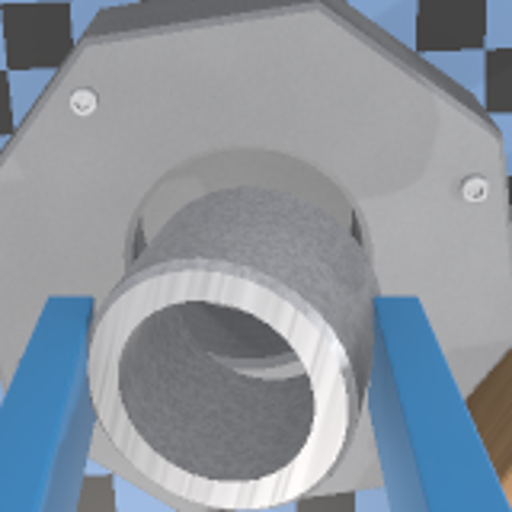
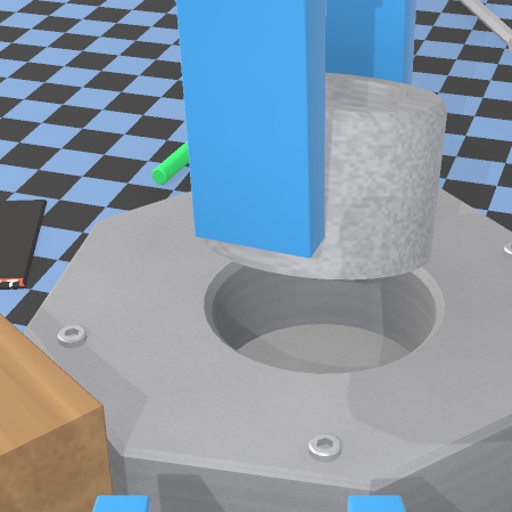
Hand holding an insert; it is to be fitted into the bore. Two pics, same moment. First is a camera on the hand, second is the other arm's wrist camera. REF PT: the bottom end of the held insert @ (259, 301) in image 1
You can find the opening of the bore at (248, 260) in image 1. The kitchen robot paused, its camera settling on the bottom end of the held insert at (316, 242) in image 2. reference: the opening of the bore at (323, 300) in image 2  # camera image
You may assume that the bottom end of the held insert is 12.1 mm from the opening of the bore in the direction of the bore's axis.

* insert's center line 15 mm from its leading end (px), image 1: (233, 354)
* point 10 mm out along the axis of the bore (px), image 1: (249, 290)
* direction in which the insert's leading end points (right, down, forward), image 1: [0.26, -0.28, 0.92]
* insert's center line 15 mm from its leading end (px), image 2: (323, 150)
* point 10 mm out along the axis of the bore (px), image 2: (323, 249)
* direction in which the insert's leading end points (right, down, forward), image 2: [-0.07, 0.95, 0.29]
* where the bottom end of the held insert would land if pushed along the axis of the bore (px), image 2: (316, 304)
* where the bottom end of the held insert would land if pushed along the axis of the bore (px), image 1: (258, 264)
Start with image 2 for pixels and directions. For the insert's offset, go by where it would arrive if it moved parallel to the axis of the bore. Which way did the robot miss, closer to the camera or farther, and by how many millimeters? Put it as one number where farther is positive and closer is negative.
-1.2 mm
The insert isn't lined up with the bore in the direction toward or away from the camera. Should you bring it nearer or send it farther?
Farther
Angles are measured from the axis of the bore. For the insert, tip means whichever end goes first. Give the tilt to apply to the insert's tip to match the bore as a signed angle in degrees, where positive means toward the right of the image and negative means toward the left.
+5°
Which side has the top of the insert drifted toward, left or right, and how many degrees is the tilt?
Right, 5°
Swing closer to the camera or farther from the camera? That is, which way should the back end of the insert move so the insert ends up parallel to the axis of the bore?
closer
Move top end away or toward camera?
toward
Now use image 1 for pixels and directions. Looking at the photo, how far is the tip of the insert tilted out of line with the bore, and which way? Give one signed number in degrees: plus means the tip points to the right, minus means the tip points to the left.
15°
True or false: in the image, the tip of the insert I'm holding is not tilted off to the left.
True
